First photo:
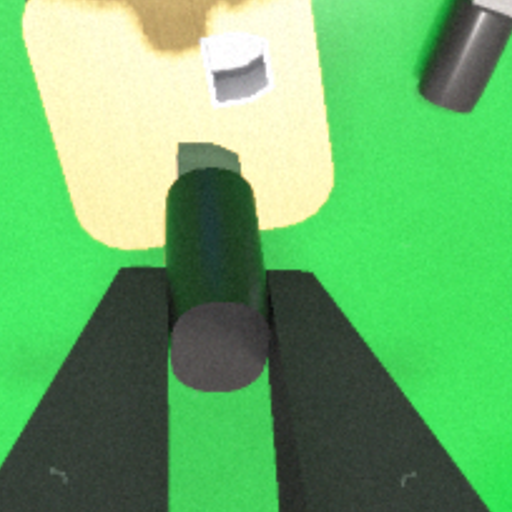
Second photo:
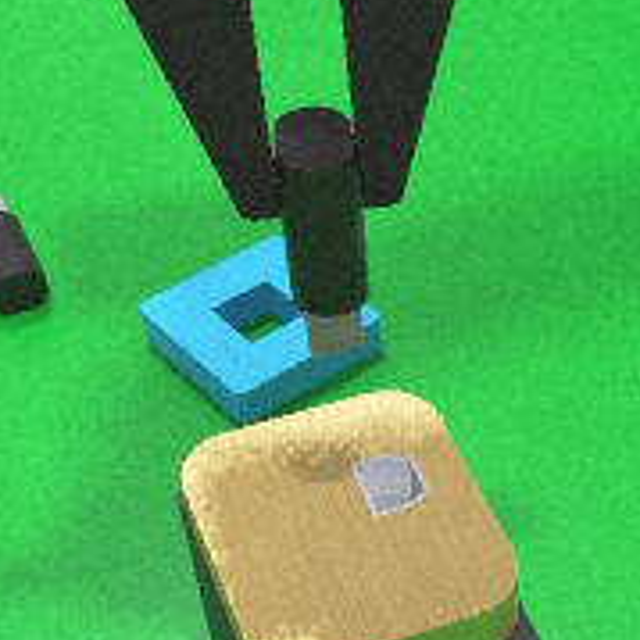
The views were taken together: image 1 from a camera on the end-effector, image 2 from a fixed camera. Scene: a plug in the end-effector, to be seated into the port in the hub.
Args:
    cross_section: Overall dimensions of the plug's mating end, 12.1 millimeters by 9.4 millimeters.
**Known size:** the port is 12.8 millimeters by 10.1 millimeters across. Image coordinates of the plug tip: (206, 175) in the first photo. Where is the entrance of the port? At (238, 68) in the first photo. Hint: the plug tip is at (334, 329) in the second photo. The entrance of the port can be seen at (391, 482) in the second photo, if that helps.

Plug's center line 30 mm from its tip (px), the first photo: (216, 307)
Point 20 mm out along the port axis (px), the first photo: (246, 121)
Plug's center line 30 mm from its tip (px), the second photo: (318, 181)
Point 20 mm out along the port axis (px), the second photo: (384, 402)
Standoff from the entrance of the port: 37.3 mm
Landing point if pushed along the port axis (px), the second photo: (353, 486)
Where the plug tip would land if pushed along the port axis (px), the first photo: (198, 67)
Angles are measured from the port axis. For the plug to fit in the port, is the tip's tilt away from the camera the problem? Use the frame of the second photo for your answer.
Yes
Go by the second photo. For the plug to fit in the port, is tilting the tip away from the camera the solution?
No
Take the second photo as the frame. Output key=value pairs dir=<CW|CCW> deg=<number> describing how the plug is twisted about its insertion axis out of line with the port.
dir=CW deg=13
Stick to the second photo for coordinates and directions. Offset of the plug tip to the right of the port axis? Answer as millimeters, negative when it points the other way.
-7.2
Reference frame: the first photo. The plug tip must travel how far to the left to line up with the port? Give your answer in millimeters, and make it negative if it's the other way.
-7.1
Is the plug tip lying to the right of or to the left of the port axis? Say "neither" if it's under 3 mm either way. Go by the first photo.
Left
